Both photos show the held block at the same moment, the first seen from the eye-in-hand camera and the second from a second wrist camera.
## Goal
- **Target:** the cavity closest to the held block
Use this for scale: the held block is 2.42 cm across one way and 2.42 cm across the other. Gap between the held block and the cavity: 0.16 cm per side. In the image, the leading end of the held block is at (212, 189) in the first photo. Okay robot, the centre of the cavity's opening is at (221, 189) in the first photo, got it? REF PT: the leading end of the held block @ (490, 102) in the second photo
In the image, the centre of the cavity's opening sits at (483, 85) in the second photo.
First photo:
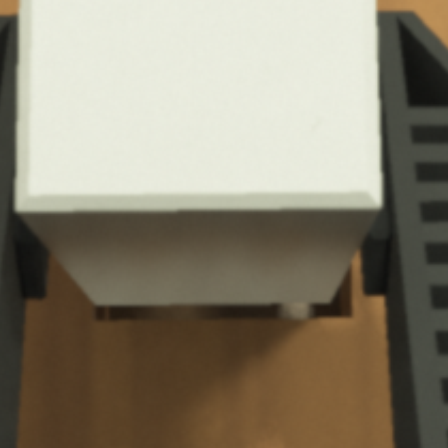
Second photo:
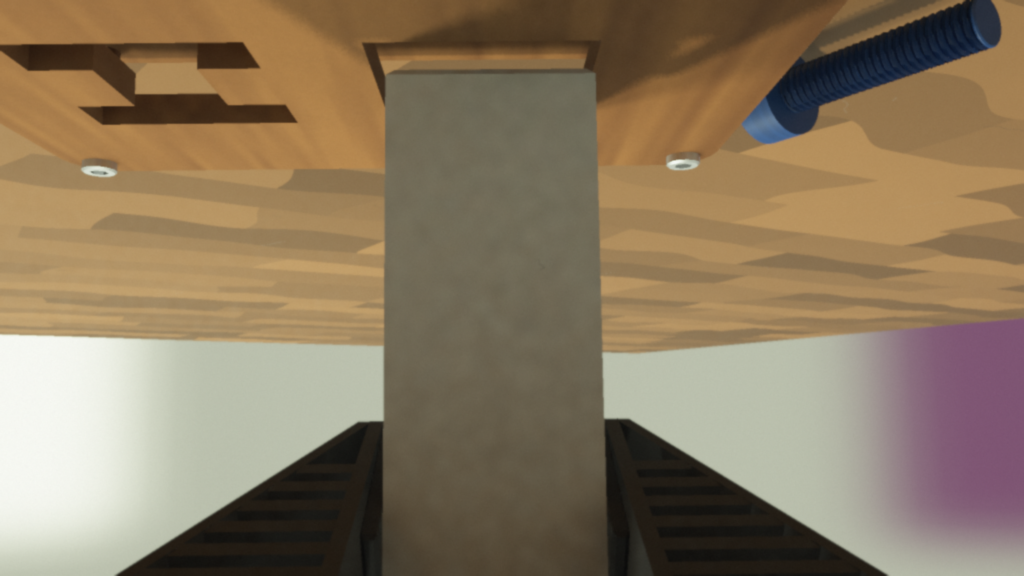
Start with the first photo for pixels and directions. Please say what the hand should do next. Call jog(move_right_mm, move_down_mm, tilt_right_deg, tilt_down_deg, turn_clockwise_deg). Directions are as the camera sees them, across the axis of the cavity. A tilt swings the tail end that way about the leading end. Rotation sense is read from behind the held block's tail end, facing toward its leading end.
jog(0.9, -0.3, 0, 0, 0)
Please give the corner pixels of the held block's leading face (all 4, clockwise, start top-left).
(107, 86), (315, 84), (319, 294), (105, 296)
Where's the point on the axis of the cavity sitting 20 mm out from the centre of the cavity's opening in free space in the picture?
(218, 159)
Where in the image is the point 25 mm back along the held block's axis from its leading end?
(208, 149)
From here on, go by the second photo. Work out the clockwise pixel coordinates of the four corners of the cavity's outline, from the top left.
(361, 42), (601, 40), (578, 118), (389, 120)
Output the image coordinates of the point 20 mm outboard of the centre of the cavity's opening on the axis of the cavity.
(485, 237)
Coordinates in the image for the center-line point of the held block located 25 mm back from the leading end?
(492, 294)
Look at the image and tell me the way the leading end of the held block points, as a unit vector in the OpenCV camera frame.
[-0.01, -0.99, 0.13]
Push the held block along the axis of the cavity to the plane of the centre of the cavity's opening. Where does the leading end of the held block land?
(490, 84)
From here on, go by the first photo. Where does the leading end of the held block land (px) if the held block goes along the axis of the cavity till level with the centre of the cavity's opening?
(212, 192)
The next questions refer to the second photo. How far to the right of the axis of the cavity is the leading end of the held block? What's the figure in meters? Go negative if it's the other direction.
0.0009
